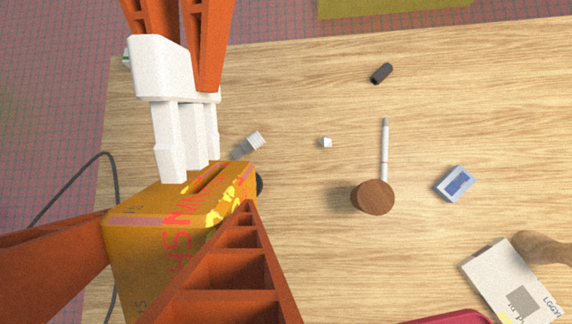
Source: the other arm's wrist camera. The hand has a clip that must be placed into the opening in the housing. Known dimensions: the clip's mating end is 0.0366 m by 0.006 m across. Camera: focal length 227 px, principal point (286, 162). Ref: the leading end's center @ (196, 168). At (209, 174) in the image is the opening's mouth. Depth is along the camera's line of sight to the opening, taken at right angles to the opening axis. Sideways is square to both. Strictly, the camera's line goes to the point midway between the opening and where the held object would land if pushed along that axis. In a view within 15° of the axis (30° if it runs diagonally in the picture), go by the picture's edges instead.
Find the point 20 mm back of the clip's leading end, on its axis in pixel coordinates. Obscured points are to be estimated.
(189, 108)
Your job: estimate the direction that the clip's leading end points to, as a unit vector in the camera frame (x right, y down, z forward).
[0.01, 0.97, 0.23]
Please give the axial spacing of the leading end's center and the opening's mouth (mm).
6.6 mm
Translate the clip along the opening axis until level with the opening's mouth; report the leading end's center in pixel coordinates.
(198, 186)
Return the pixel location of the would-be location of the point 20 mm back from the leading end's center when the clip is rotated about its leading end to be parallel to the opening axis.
(189, 108)
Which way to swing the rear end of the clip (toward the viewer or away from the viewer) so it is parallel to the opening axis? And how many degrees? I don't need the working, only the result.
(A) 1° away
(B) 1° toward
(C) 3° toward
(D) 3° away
C
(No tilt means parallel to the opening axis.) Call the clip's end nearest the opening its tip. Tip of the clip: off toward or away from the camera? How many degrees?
Toward, 3°
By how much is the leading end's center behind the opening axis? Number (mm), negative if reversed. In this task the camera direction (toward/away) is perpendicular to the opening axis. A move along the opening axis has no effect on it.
-11.0
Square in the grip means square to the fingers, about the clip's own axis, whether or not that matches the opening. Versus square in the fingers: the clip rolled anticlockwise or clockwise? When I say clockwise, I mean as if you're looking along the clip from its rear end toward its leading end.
Anticlockwise
